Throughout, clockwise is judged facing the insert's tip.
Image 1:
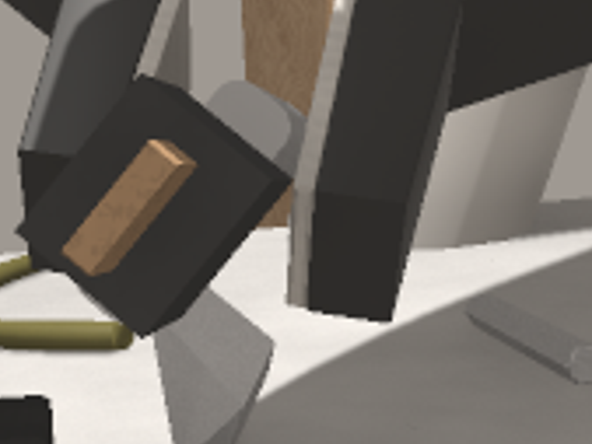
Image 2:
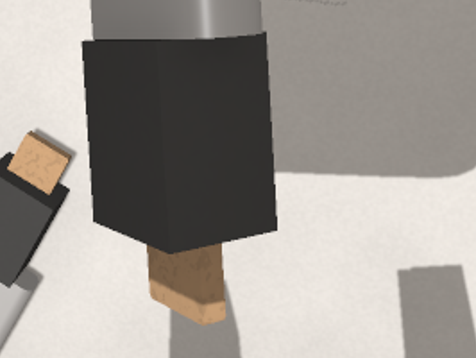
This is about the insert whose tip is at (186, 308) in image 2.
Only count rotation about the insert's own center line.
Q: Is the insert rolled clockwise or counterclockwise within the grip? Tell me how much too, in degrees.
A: 31.2° clockwise
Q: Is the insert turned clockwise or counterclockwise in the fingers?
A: Clockwise
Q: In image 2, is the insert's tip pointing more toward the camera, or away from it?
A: Away
